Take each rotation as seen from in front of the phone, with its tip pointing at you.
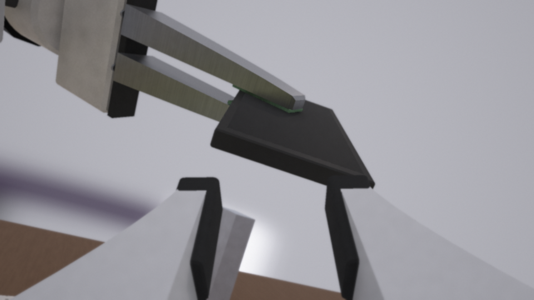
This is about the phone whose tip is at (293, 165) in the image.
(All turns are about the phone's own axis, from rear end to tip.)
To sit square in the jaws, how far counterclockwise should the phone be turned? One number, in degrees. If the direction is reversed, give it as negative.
1.1

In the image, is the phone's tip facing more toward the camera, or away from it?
toward

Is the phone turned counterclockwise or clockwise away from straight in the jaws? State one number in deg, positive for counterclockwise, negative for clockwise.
-1.1
